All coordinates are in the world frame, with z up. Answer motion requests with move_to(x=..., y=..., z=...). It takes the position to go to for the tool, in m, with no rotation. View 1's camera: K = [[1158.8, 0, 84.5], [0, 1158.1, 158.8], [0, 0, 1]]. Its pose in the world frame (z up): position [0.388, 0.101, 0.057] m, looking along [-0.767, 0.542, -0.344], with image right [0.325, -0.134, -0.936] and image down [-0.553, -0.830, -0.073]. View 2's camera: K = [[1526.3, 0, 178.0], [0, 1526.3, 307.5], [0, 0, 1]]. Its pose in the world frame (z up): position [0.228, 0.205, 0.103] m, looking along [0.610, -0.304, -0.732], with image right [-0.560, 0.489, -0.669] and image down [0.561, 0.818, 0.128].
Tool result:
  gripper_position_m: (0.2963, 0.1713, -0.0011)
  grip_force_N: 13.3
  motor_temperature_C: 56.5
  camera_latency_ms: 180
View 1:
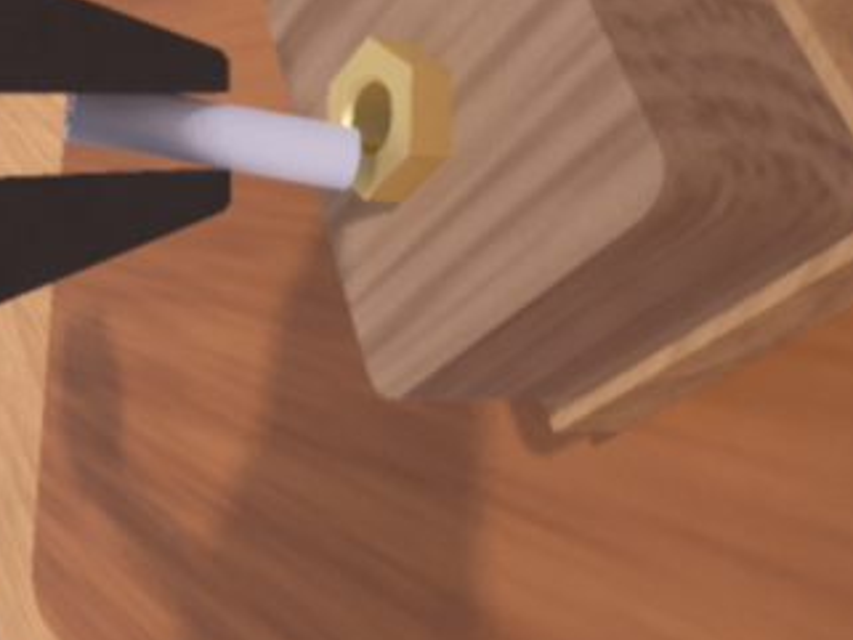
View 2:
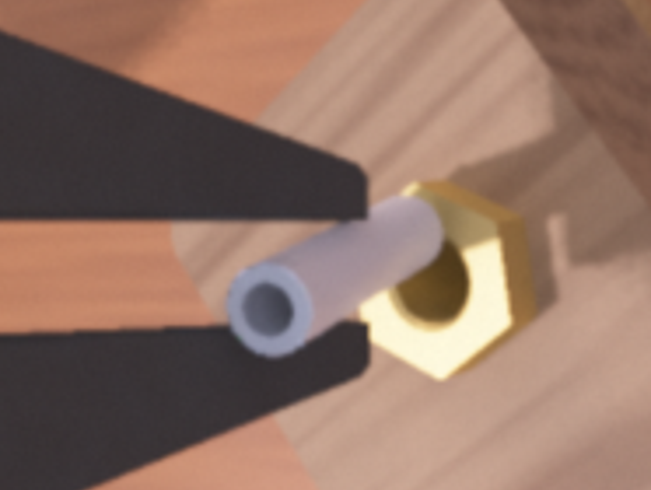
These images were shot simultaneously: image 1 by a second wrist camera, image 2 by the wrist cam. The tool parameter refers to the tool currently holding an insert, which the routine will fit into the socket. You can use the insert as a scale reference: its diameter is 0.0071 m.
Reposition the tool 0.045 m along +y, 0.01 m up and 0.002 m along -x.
move_to(x=0.2943, y=0.2163, z=0.0089)
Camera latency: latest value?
180 ms
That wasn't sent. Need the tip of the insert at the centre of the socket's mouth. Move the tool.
move_to(x=0.2986, y=0.1755, z=-0.0034)
